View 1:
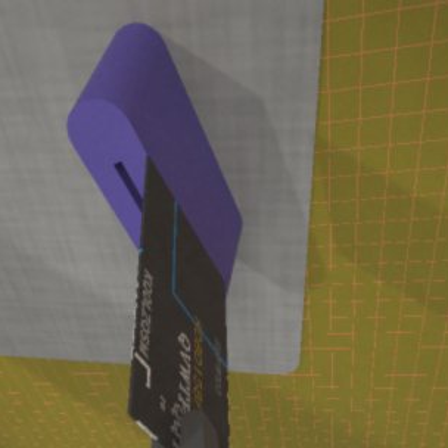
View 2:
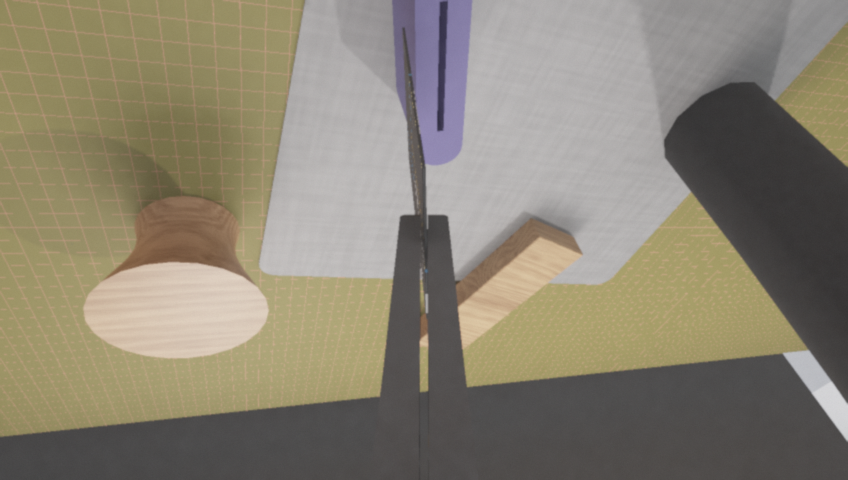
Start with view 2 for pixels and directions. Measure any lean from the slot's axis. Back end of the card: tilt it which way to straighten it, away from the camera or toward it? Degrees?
Away from the camera, 10°

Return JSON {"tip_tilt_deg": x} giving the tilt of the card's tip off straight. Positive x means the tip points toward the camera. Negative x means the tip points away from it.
{"tip_tilt_deg": -10}

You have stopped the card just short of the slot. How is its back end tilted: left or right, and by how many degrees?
Left, 5°

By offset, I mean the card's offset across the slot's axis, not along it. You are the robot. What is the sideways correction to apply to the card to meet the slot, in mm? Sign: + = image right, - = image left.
+16.1 mm

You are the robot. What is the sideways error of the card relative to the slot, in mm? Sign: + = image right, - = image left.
-16.1 mm

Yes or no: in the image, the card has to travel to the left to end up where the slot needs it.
No
